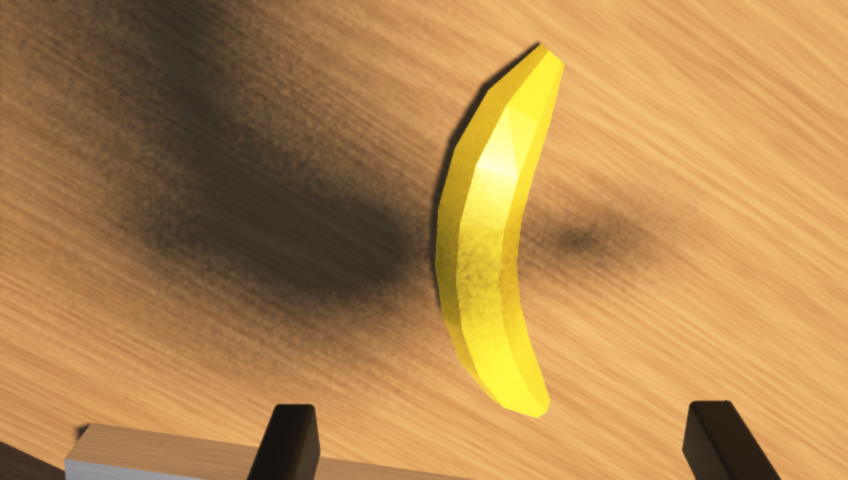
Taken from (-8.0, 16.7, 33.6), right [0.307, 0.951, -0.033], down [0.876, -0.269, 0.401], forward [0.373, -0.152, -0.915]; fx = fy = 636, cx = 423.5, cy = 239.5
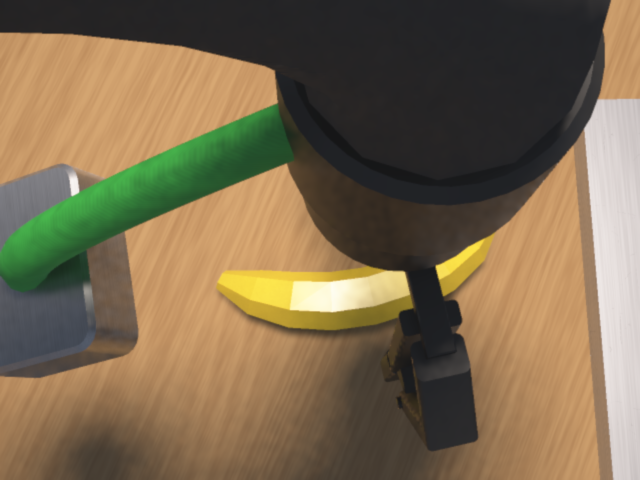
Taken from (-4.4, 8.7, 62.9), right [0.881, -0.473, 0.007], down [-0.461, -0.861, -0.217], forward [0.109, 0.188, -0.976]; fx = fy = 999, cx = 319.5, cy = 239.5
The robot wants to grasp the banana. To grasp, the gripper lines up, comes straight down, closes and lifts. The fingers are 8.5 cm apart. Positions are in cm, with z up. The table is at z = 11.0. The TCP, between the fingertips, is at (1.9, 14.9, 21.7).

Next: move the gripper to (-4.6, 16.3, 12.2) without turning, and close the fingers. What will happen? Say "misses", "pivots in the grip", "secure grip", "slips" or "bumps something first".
slips
